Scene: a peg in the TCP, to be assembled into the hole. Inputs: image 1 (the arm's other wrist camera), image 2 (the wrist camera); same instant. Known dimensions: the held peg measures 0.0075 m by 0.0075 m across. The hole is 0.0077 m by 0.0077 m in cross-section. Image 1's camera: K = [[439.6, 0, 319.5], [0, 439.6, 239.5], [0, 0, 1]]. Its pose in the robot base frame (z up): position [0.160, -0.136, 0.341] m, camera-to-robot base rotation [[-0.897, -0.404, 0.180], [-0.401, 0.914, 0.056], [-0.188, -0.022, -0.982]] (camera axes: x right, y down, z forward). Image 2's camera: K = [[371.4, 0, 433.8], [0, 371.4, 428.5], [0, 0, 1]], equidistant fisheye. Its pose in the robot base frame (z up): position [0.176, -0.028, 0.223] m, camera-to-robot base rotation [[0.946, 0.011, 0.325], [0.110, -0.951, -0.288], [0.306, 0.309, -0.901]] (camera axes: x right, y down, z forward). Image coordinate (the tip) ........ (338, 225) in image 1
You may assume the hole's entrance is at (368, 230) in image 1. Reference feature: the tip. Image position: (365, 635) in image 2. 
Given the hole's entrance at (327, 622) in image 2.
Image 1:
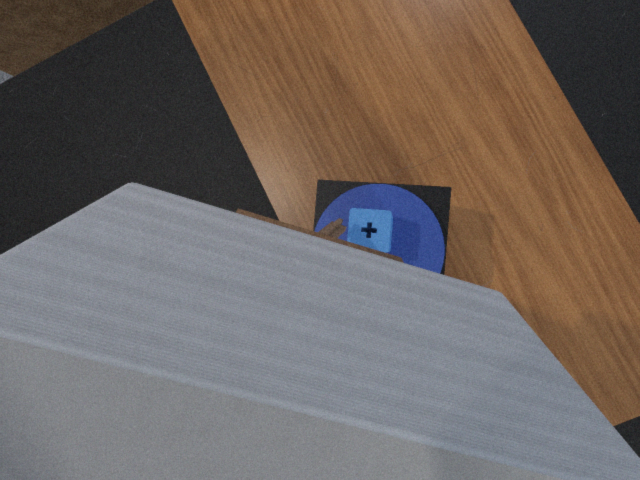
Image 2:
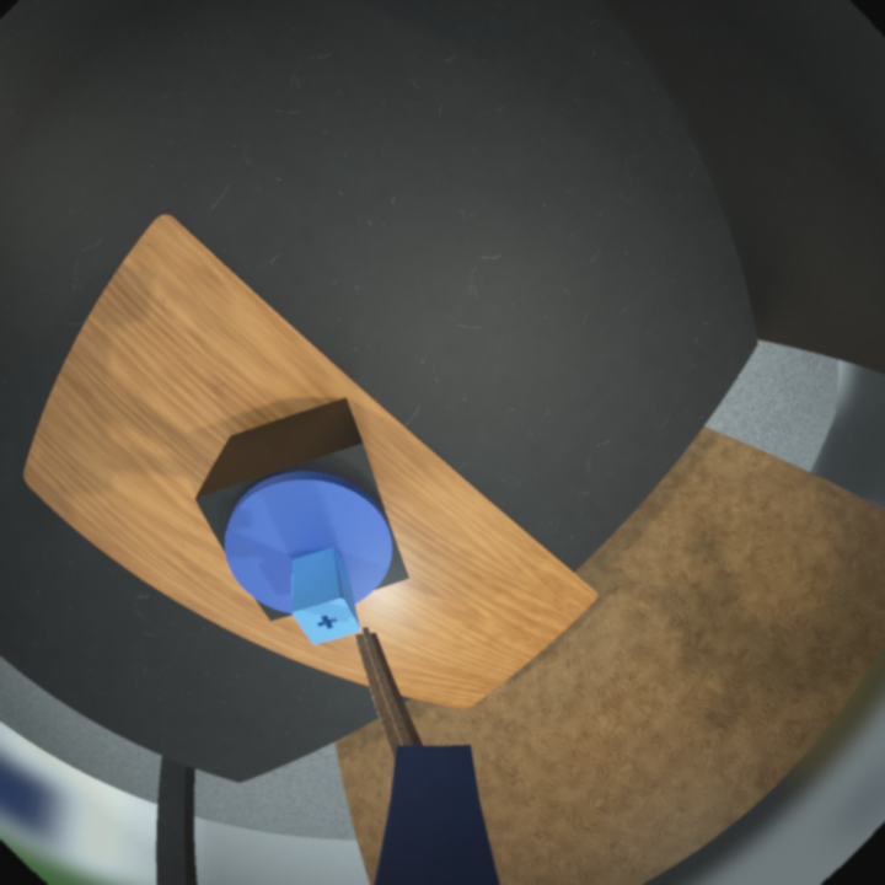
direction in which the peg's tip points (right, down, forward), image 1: [0.29, -0.25, 0.92]

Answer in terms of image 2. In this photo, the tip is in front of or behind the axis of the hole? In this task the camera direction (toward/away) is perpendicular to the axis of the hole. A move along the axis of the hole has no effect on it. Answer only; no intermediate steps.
in front

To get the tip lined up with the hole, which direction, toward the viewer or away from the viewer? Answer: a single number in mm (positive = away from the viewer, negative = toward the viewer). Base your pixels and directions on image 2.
2.9
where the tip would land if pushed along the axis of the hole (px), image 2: (360, 613)
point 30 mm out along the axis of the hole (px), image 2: (336, 686)
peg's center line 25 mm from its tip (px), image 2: (379, 677)
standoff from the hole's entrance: 11.6 mm
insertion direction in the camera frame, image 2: [-0.31, -0.31, 0.90]

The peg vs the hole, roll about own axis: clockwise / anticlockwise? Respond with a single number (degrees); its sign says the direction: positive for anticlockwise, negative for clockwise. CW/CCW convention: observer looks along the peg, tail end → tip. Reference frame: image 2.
-17.6

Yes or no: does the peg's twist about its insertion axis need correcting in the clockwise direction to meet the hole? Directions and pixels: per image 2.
No
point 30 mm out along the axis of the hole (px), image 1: (363, 227)

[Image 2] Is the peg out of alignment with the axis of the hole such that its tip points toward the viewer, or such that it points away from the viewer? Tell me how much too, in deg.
away, 16.9 degrees

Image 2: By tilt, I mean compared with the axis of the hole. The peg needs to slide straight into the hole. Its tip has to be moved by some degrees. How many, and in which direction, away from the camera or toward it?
16.9 degrees, toward the camera.
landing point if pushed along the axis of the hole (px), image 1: (342, 227)
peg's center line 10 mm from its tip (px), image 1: (333, 230)

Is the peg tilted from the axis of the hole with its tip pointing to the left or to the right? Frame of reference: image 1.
right

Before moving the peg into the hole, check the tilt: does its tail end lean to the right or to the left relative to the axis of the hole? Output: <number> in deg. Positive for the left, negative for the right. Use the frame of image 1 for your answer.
6.6
